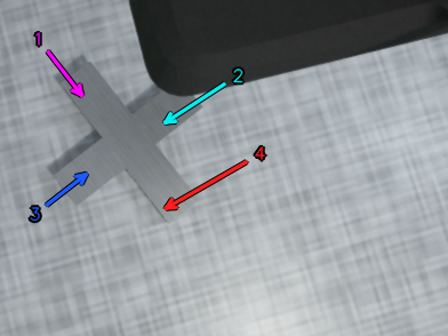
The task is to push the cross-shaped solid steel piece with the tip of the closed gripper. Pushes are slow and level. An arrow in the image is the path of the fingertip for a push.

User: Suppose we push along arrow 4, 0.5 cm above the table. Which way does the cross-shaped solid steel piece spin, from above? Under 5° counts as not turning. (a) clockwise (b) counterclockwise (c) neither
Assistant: a
